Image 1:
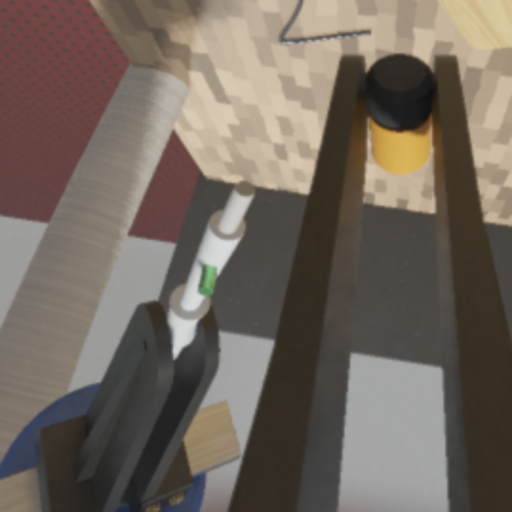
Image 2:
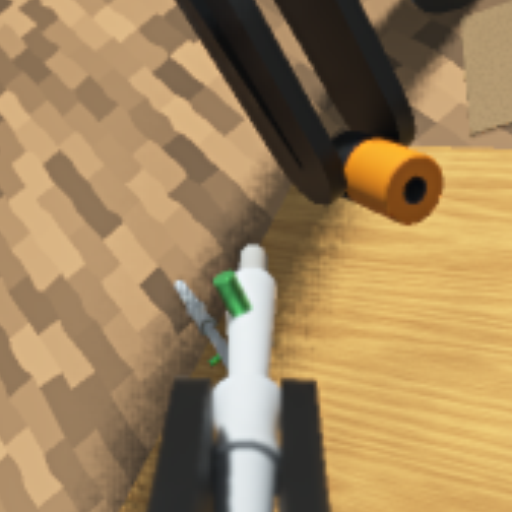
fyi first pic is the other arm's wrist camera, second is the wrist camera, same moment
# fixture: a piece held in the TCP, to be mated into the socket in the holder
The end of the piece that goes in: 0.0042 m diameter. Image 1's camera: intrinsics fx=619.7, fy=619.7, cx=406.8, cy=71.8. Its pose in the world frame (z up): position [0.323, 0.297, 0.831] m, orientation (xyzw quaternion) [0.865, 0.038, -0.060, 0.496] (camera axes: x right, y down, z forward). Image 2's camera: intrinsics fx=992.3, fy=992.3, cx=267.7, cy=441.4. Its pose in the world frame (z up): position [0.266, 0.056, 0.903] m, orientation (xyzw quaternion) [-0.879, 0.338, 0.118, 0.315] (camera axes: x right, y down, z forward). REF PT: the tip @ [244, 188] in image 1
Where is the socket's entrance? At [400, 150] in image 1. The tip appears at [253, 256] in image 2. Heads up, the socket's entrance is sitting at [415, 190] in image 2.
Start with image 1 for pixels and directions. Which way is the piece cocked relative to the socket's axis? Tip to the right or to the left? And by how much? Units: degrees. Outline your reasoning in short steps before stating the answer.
Tip at [244, 188]
50 mm back along its center line: [186, 309]
If it were straight, that would be at [282, 294]
The difference has a component of 93.6 px to the left
At about 4.11 px/mm, that's 93.6 / 4.11 = 22.8 mm
Its back end leans asin(22.8 / 50) = 27° that way, so its tip points to the right
So: Right, 27°

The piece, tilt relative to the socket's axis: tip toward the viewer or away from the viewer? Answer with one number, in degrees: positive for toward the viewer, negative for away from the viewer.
-1

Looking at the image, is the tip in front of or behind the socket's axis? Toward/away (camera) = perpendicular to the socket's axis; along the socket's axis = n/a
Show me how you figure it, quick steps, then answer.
Image 1: tip at [244, 188], socket at [400, 150]
Image 2: tip at [253, 256], socket at [415, 190]
Let g be the gap along the axis, d the offset away from image 1's camera, and s the offset to the right in image 1
s ≈ -32.5 mm
In image 1 it looks 7.1 mm out along the axis: 0.59 g - 0.79 d - 0.17 s = 7.1
In image 2 it looks -20.2 mm out along the axis: 0.61 g + 0.49 d + 0.62 s = -20.2
Solving: g = 0.9 mm, d = -1.3 mm
So: In front

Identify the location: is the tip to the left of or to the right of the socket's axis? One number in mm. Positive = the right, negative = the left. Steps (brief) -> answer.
Tip at [244, 188], socket at [400, 150]
Gap along the axis ≈ 1.0 mm
Pushed straight in, it lands at [243, 186]
Its miss has a component of 160.8 px to the left
Scale that way ≈ 4.95 px/mm
Offset = 160.8 / 4.95 = 32.5 mm
So: -32.5

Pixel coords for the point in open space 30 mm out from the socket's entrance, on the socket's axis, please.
[402, 222]

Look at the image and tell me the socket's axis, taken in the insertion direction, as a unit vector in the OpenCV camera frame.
[0.00, -0.68, -0.73]

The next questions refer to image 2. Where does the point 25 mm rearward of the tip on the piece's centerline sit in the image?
[250, 327]

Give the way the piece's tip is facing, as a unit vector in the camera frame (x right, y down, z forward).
[0.00, -0.56, 0.83]

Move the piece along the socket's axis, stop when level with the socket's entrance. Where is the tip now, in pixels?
[250, 254]
